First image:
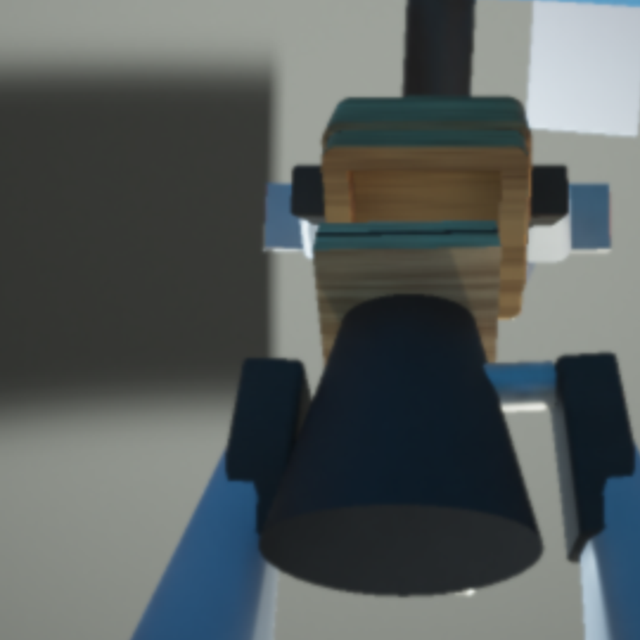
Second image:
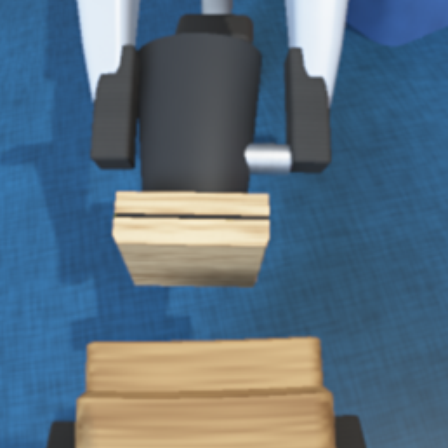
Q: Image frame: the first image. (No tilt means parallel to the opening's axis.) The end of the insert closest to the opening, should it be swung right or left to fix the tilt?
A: It should be swung right.
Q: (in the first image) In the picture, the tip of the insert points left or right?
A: left
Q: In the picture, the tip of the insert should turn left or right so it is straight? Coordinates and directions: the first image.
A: right
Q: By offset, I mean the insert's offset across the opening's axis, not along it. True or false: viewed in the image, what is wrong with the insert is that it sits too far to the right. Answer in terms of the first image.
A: False
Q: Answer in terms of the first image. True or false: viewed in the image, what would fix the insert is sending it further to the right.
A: True
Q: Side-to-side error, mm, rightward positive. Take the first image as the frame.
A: -2.1 mm
